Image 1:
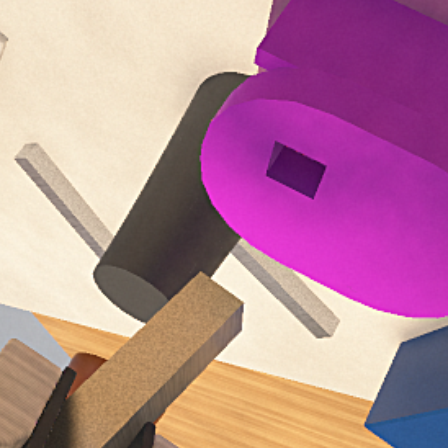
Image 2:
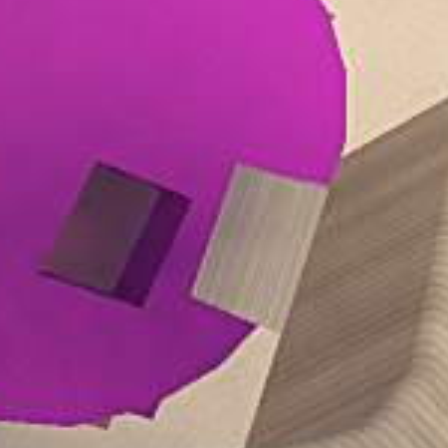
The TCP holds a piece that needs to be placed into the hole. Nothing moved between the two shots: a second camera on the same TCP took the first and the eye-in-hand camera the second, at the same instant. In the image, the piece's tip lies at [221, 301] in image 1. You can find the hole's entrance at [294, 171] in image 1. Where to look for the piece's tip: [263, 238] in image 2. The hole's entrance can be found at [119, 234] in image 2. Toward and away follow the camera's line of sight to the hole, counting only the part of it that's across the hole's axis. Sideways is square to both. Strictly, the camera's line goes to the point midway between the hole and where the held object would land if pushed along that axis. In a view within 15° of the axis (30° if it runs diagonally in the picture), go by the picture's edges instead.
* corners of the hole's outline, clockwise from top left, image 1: [275, 140], [327, 166], [313, 199], [265, 175]
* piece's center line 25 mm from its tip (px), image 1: [95, 427]
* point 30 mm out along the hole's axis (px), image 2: [291, 300]
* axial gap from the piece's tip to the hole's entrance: 24.0 mm
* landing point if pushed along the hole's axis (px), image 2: [132, 198]
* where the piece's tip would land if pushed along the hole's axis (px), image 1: [293, 182]
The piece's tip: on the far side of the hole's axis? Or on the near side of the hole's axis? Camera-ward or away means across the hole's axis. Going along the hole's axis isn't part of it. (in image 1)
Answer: far side
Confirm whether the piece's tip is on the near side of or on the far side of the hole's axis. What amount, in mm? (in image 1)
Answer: far side, 2.6 mm
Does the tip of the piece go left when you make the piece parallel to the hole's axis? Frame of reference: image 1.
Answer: yes
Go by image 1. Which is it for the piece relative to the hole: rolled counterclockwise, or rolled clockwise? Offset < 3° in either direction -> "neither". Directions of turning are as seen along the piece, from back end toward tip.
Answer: counterclockwise
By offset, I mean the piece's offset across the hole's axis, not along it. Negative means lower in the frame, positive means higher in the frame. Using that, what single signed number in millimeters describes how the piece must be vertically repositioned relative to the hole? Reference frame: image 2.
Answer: -2.7 mm
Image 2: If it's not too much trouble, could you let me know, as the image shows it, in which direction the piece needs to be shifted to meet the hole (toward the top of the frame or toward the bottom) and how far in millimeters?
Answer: Toward the bottom of the frame, 2.7 mm
